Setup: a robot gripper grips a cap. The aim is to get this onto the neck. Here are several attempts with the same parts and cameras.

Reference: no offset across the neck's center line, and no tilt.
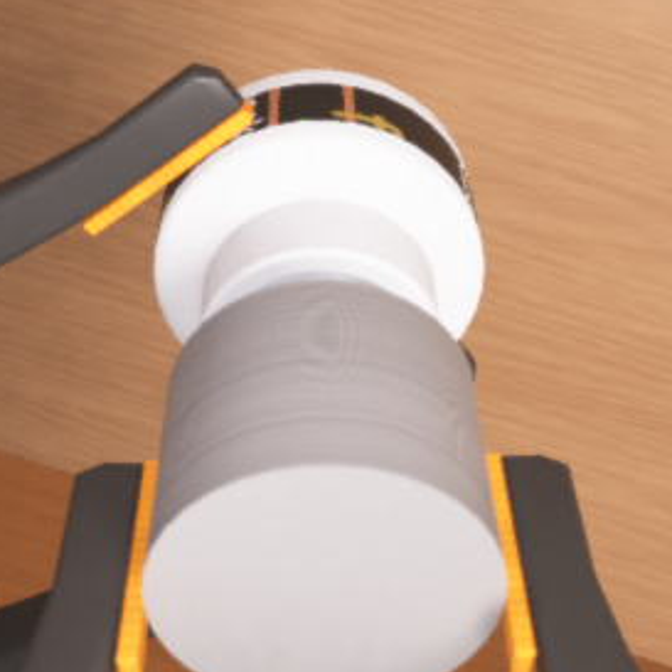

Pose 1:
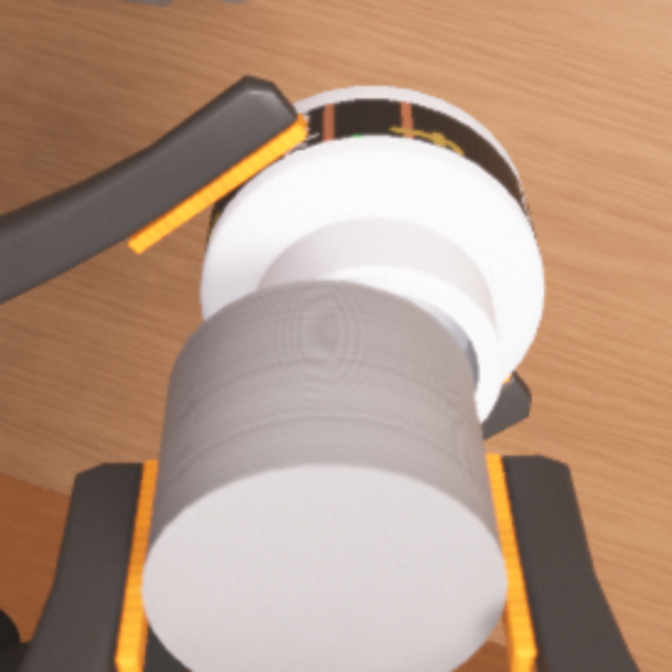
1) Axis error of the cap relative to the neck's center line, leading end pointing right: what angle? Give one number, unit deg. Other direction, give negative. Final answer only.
-1.4

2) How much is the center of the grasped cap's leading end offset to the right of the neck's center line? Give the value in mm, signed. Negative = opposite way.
-6.5

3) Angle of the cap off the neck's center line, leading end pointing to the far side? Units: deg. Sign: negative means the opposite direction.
-1.9
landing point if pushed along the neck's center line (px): [321, 391]

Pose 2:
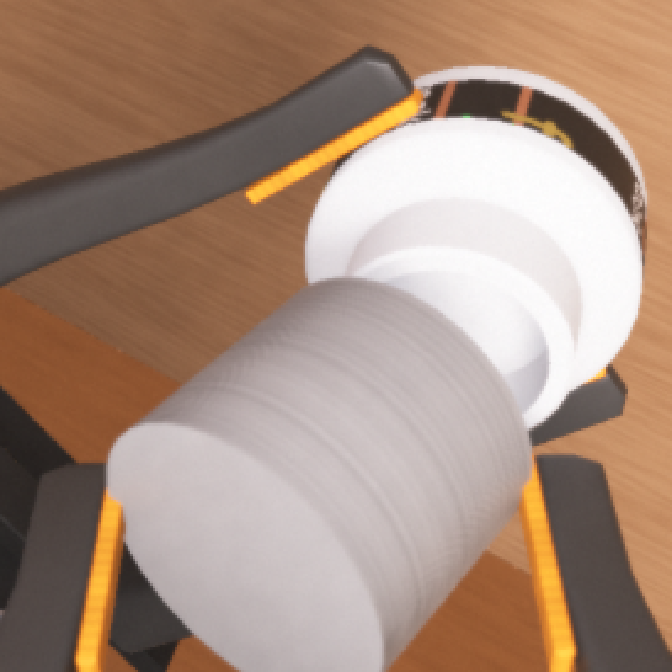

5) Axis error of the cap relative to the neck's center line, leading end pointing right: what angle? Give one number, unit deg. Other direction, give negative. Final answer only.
+21.5

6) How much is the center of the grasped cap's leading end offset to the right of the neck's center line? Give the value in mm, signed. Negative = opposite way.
-3.9

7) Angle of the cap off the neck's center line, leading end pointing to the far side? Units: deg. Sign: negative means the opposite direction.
-4.9
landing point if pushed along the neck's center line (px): [412, 359]

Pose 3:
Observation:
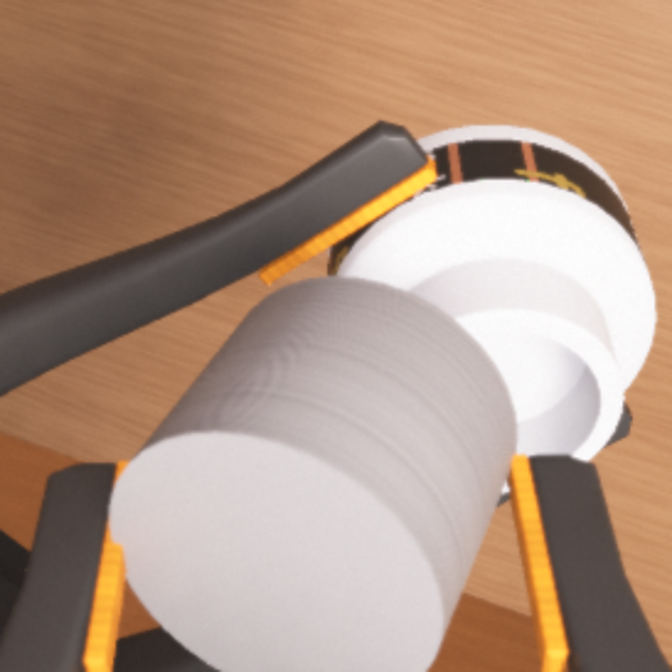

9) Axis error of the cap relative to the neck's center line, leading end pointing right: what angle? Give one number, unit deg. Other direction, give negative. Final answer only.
+19.9

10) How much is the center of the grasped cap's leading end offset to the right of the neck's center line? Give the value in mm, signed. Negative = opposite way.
-16.3

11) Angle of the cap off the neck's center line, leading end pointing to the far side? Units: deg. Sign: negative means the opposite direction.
+5.3
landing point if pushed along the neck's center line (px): [368, 371]

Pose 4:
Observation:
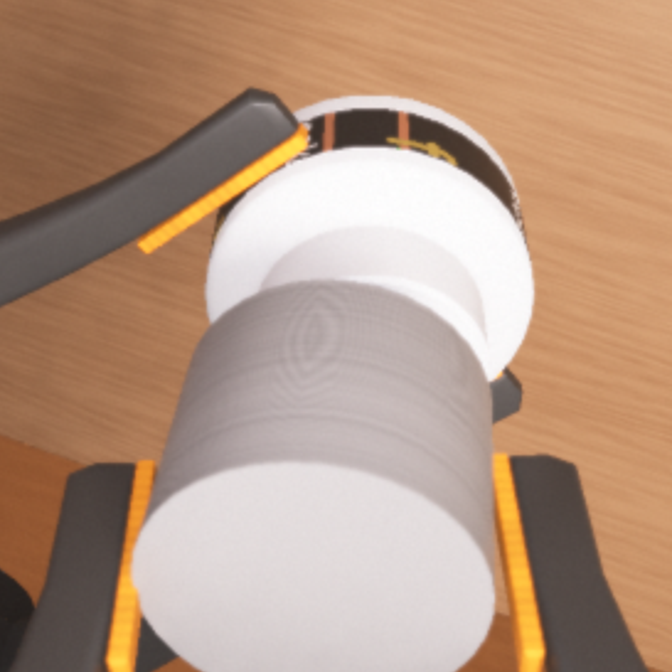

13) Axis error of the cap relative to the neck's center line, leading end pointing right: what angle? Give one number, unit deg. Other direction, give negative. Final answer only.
+4.0

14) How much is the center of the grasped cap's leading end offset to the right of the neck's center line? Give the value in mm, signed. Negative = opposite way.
-3.7

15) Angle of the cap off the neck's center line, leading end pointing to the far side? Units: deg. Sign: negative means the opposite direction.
+0.1
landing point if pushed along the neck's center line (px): [339, 358]

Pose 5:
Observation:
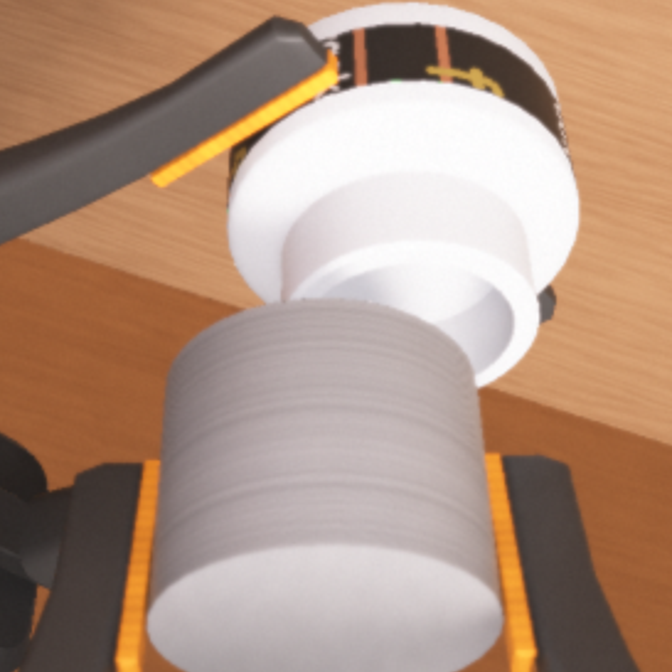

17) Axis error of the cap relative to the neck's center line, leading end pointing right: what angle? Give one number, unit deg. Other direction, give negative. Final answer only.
0.0

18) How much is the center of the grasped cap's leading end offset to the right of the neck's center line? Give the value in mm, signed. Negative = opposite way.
-11.0

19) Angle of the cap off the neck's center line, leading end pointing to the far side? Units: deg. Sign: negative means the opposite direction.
0.0
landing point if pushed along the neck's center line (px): [320, 347]

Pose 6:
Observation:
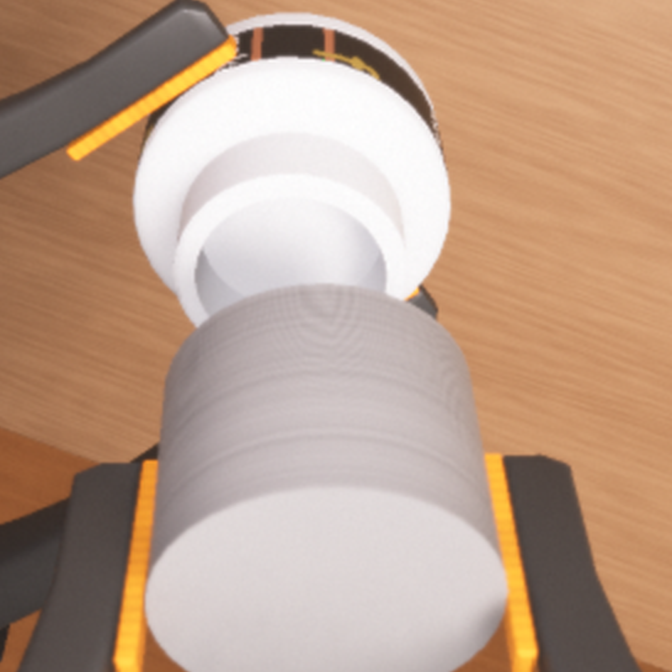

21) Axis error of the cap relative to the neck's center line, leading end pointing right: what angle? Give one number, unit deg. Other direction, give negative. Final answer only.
-1.2

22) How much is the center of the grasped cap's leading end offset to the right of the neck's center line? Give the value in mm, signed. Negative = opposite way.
+3.4

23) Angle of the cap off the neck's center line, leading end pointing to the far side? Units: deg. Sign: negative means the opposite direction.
-3.9
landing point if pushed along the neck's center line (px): [316, 295]

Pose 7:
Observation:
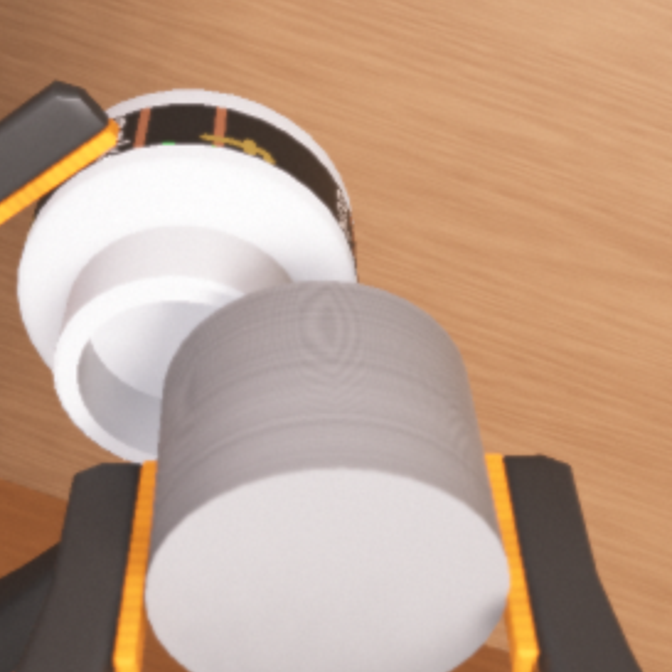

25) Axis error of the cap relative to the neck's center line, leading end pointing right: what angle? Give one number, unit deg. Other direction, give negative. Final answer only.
-1.5

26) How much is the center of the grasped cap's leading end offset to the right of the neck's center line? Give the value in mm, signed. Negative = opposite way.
+16.6

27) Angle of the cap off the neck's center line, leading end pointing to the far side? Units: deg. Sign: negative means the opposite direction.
-0.4
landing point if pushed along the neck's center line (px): [315, 379]
